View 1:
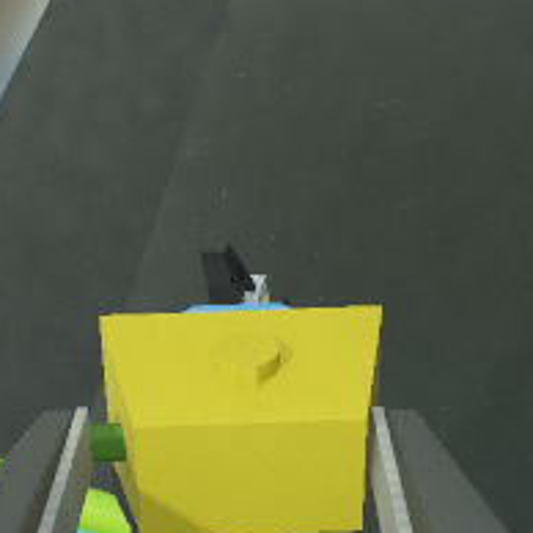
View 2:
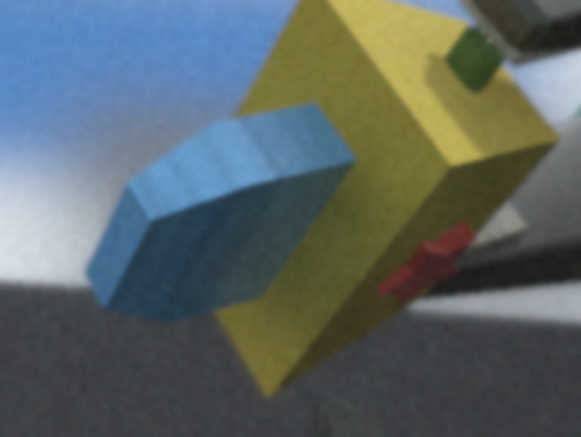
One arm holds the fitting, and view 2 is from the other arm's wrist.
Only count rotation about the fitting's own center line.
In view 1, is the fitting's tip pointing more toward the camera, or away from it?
away
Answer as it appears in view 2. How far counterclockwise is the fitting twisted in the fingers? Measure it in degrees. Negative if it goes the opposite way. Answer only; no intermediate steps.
0
